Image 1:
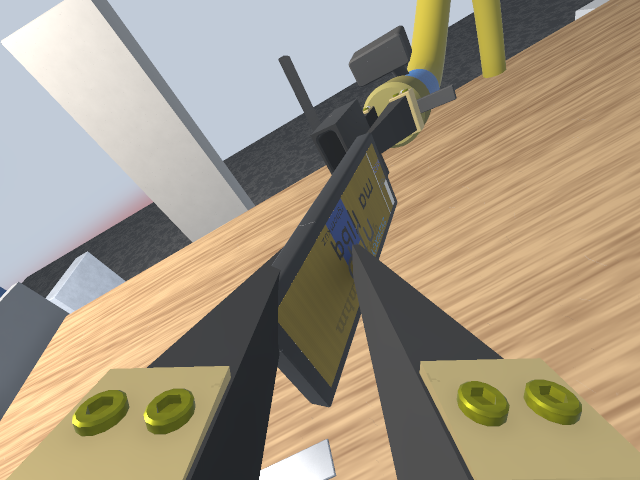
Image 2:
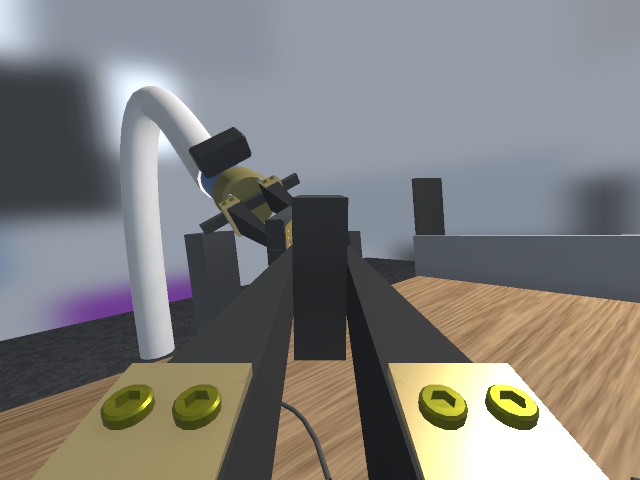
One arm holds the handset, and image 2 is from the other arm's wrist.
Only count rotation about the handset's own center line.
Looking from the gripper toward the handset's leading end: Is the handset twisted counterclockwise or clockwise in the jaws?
Counterclockwise
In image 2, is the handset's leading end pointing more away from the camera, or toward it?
Toward
